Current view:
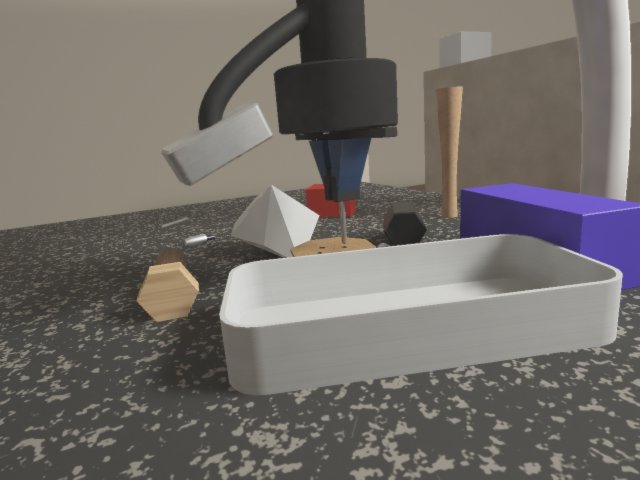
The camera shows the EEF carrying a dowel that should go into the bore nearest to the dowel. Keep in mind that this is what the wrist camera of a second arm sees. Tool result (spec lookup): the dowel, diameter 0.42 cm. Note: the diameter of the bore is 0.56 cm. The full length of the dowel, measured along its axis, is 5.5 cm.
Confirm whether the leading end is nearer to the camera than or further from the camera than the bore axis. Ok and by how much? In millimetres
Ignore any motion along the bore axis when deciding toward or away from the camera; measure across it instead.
Unclear from this view: probably between 7 mm nearer and 5 mm further. I'd look again from closer, or from another side.
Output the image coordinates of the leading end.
(344, 243)
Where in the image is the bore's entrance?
(343, 247)
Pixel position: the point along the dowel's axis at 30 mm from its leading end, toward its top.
(342, 205)
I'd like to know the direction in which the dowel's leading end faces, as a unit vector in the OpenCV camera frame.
[0.07, 0.97, 0.24]
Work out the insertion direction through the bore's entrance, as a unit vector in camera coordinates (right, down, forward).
[0.07, 0.97, 0.24]
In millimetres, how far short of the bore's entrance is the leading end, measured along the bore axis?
3 mm
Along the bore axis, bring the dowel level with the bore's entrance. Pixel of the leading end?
(344, 247)
